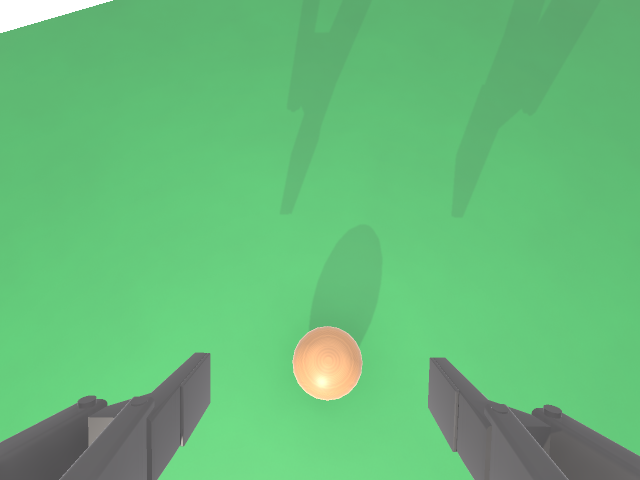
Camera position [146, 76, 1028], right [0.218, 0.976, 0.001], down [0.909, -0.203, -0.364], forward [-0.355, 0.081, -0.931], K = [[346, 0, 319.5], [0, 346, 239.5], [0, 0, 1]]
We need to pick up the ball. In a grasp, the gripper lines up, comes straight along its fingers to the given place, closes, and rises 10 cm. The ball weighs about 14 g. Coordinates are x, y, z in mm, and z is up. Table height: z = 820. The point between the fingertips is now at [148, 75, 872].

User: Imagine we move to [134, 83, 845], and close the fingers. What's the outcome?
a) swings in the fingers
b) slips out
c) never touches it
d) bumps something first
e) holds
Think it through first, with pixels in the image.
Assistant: Open fingertips: [237, 344] and [417, 348]
Their height above the table: 25 mm
Way in: clear.
The fingers overlap it by 15 mm from their tips.
Width at the pads: 34 mm
Once gripped, the pads press on it about 10° from head-on.
Weight: about 14 g
Center of mass: [327, 362]
The pads can hold that.
Answer: e
